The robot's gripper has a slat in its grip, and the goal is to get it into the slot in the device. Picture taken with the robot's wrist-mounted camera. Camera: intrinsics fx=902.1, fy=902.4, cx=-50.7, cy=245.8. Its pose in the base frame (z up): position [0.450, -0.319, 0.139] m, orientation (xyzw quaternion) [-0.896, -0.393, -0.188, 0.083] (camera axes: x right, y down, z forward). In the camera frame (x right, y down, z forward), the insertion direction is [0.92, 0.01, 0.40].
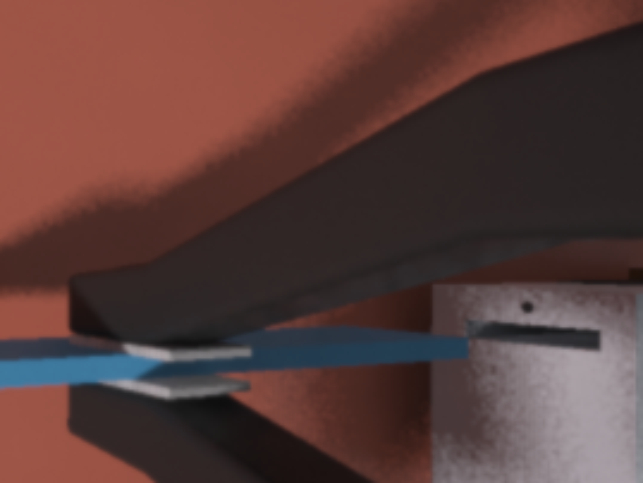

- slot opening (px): [528, 334]
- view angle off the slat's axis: 40°
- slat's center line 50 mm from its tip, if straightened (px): [150, 353]
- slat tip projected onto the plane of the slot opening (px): [527, 334]
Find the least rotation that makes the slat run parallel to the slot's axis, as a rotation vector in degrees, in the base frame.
[0, 0, 0]
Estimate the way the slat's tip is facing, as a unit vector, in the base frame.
[0.68, 0.73, 0.00]
